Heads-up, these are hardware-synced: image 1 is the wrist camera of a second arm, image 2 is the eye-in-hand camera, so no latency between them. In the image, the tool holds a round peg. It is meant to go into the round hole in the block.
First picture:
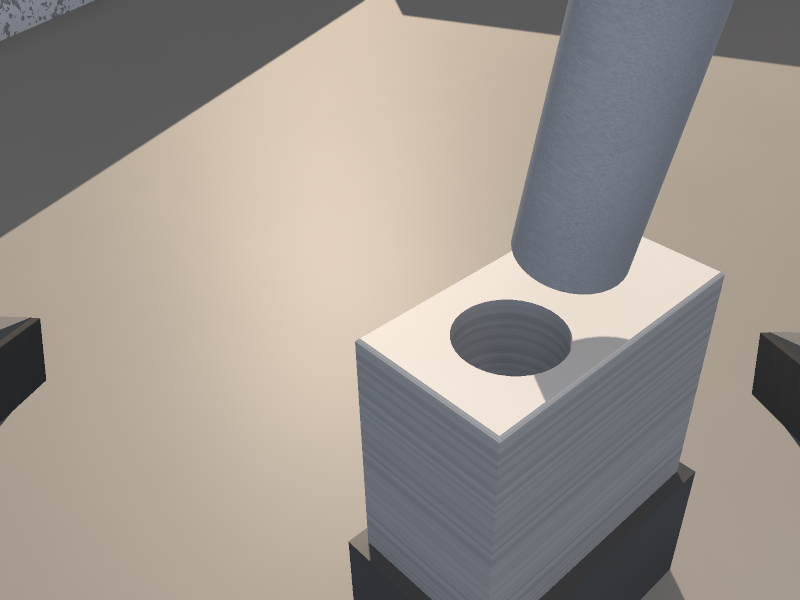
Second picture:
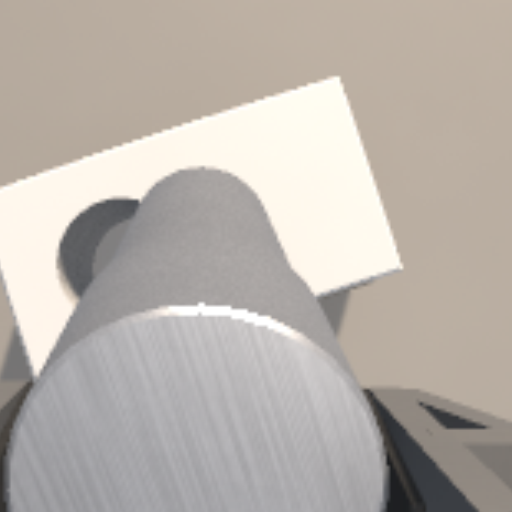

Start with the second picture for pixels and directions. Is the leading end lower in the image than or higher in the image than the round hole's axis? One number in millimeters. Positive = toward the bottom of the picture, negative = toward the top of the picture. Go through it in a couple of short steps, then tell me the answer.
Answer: Leading end at (201, 236), round hole at (120, 262)
Gap along the axis ≈ 15.4 mm
Pushed straight in, it lands at (202, 239)
Its miss has a component of 22.7 px toward the top of the picture
Scale that way ≈ 4.64 px/mm
Offset = 22.7 / 4.64 = 4.9 mm
So: -4.9
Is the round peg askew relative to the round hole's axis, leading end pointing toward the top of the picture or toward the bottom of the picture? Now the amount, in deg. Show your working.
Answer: Leading end at (201, 236)
50 mm back along its center line: (199, 289)
If it were straight, that would be at (193, 219)
The difference has a component of 70.0 px toward the bottom of the picture
At about 6.71 px/mm, that's 70.0 / 6.71 = 10.4 mm
Its tail end leans asin(10.4 / 50) = 12° that way, so its leading end points toward the top of the picture
So: 12° up
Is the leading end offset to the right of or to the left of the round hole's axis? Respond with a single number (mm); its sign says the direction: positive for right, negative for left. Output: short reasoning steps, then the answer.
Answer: Leading end at (201, 236), round hole at (120, 262)
Gap along the axis ≈ 15.4 mm
Pushed straight in, it lands at (202, 239)
Its miss has a component of 82.1 px right
Scale that way ≈ 4.61 px/mm
Offset = 82.1 / 4.61 = 17.8 mm
So: 17.8
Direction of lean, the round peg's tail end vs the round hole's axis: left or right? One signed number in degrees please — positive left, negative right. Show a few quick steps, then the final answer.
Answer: Leading end at (201, 236)
50 mm back along its center line: (199, 289)
If it were straight, that would be at (193, 219)
The difference has a component of 6.0 px right
At about 6.68 px/mm, that's 6.0 / 6.68 = 0.9 mm
Its tail end leans asin(0.9 / 50) = 1° that way, so its leading end points left
So: -1
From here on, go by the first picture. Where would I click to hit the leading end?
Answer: (570, 250)
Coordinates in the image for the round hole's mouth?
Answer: (510, 335)
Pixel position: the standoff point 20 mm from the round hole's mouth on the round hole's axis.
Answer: (515, 263)
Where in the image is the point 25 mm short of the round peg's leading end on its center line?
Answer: (597, 164)
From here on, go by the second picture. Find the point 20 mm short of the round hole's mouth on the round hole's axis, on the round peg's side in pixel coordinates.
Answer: (109, 260)
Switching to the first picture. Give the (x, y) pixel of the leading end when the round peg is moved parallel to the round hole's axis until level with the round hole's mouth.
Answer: (564, 304)
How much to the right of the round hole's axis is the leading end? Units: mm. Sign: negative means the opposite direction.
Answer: 11.8
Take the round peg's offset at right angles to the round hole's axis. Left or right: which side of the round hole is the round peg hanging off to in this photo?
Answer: right
